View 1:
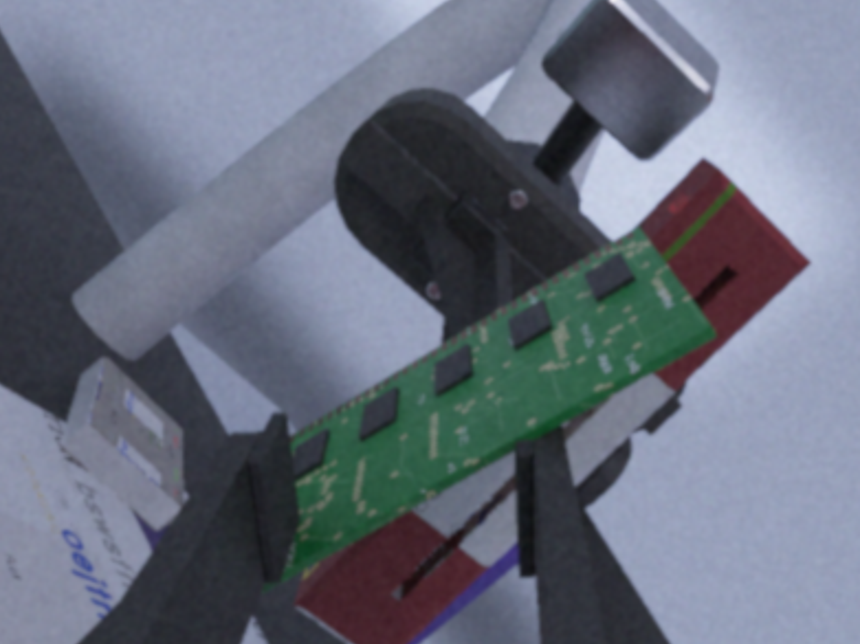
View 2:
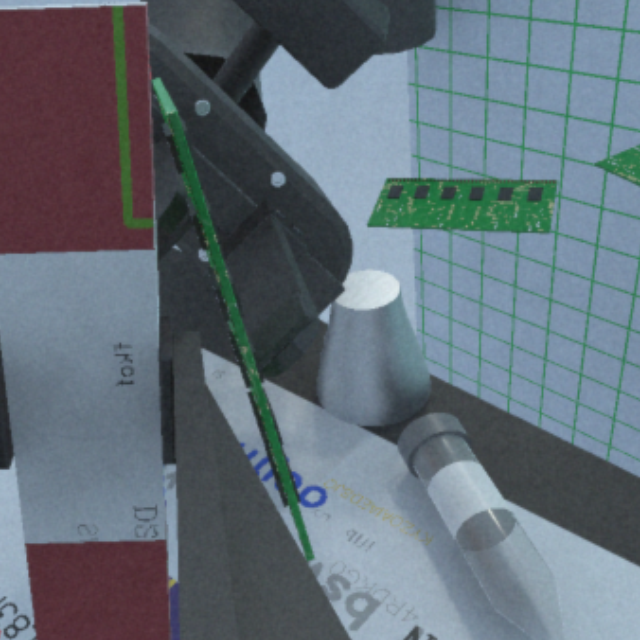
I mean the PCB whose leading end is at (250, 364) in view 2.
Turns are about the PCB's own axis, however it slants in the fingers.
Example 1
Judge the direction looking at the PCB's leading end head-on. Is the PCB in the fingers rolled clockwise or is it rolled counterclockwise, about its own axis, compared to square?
clockwise

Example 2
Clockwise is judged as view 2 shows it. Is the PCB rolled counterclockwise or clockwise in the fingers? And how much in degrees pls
clockwise, 30 degrees

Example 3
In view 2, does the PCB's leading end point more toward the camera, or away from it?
toward

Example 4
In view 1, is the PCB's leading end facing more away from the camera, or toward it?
away
